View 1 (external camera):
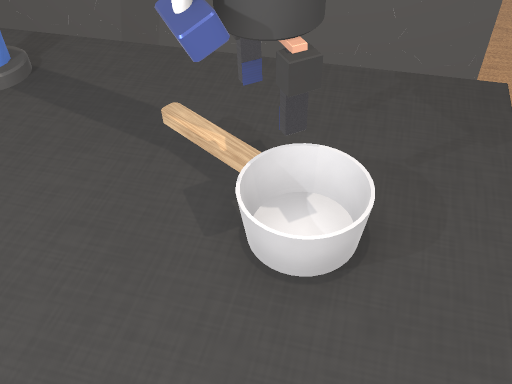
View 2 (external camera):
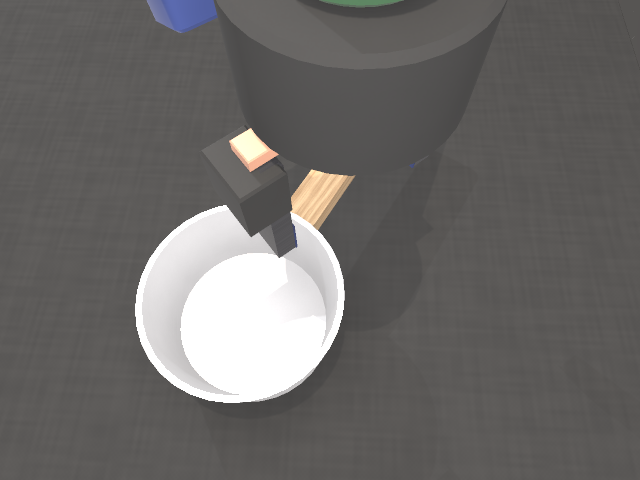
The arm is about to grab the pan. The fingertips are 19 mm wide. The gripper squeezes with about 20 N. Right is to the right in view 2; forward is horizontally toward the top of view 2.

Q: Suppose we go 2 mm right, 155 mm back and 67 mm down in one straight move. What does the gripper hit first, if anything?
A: Nothing
